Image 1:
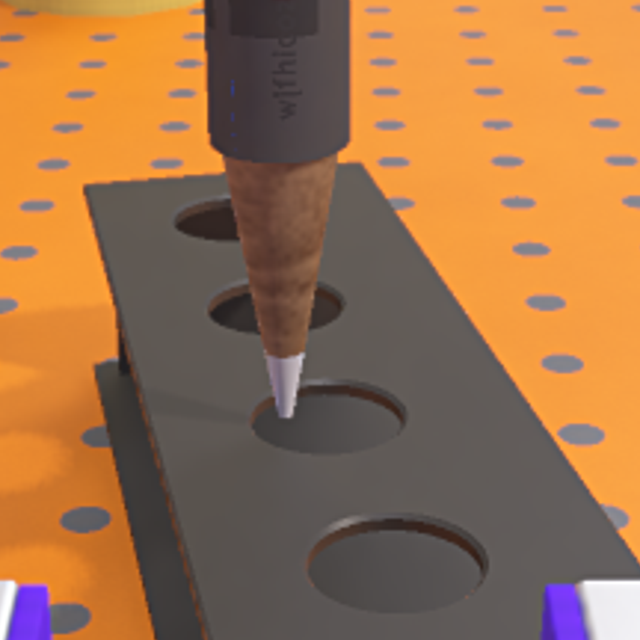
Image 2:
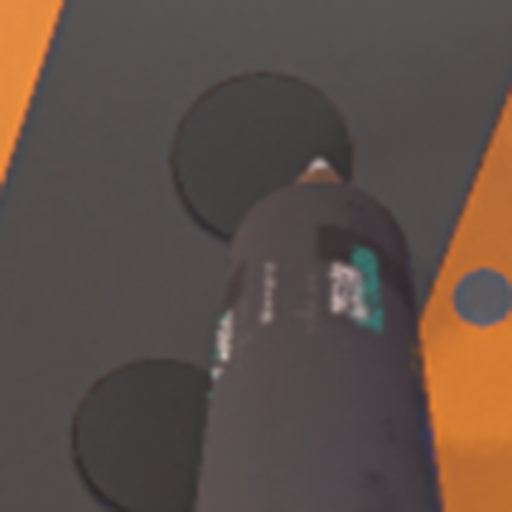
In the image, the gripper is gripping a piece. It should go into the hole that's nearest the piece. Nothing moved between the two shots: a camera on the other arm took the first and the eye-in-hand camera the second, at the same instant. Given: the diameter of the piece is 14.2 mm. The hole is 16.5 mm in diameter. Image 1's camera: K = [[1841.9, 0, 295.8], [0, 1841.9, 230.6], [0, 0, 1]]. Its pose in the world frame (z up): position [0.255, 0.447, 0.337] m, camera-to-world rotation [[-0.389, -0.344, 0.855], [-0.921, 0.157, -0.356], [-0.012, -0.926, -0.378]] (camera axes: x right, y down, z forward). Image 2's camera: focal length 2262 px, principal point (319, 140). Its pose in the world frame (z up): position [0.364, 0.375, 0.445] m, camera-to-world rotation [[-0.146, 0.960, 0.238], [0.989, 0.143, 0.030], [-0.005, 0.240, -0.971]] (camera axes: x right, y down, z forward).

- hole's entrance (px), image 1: (326, 415)
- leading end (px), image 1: (285, 414)
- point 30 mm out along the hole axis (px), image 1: (324, 152)
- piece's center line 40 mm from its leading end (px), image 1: (278, 51)
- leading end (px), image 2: (319, 168)
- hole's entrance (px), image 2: (264, 164)
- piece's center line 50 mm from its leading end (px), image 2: (319, 346)
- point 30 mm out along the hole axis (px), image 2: (253, 258)
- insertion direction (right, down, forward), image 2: [0.00, -0.24, 0.97]
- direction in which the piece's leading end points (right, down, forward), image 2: [0.00, -0.24, 0.97]
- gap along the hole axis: 1 mm
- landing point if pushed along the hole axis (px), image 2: (320, 164)
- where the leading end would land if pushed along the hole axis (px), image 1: (285, 427)

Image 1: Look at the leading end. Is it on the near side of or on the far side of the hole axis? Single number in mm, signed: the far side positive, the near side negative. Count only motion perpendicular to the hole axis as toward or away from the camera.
-3

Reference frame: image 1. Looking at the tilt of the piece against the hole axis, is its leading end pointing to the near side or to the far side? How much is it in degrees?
0 degrees

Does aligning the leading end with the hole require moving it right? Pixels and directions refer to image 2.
no
